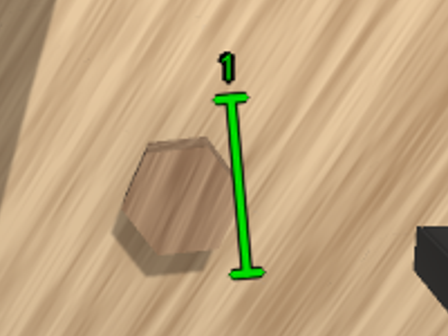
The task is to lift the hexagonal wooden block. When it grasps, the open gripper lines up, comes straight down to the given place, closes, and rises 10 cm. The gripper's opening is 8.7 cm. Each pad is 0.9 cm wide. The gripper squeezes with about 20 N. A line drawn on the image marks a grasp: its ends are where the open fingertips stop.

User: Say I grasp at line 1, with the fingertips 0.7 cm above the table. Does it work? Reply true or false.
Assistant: false
